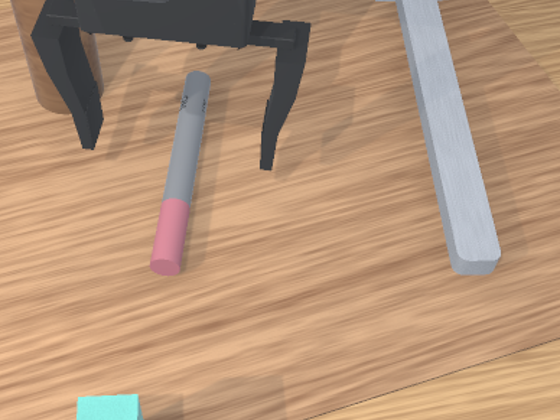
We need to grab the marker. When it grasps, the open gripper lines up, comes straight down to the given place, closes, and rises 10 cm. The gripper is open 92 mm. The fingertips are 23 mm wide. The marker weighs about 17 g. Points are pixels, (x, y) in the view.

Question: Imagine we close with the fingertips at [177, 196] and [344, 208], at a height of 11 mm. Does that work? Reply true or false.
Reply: false
